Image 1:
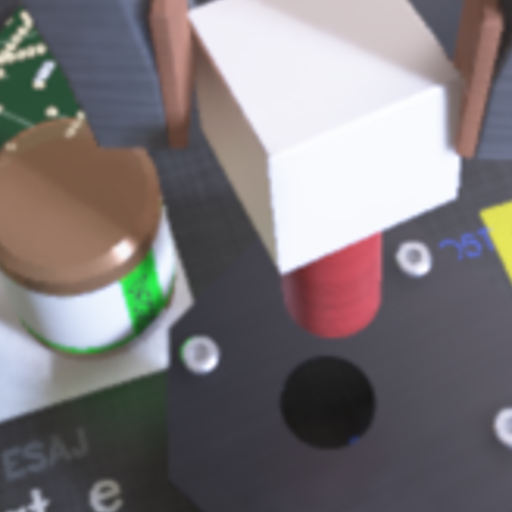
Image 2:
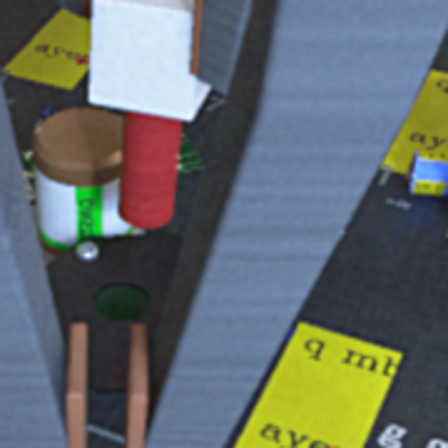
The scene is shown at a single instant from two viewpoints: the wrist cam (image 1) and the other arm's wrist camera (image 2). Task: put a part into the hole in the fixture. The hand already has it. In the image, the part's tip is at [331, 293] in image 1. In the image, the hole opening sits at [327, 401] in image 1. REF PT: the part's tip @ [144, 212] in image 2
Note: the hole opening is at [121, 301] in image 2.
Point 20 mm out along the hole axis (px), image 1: [329, 362]
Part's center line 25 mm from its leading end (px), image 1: [327, 212]
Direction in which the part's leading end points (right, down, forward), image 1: [0.09, 0.63, 0.77]
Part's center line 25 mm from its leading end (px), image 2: [151, 133]
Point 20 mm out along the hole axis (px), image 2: [123, 251]
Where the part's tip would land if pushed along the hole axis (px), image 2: [141, 288]
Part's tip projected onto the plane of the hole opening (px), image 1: [328, 357]
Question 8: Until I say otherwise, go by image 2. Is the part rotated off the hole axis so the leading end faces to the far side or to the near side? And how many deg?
6 degrees to the near side
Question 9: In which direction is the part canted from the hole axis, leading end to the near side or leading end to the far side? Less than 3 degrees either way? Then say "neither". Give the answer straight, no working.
Near side
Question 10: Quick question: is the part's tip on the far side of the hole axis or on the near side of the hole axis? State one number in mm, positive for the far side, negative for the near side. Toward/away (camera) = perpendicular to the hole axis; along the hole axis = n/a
6
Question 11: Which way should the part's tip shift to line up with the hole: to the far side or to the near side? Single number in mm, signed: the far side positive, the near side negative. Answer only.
-6
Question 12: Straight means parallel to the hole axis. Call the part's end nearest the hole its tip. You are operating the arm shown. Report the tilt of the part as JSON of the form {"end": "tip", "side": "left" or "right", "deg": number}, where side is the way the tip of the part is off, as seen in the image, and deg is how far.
{"end": "tip", "side": "left", "deg": 2}
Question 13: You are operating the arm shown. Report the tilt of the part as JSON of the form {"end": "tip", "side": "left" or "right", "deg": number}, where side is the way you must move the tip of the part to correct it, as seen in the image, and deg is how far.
{"end": "tip", "side": "right", "deg": 2}
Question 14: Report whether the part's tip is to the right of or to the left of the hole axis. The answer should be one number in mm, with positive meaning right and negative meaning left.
6
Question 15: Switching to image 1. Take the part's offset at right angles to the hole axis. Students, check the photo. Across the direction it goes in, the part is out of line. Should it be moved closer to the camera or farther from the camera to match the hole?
Closer
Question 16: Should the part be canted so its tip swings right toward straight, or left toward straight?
Left
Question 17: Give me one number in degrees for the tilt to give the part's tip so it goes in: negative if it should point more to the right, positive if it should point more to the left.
+3°
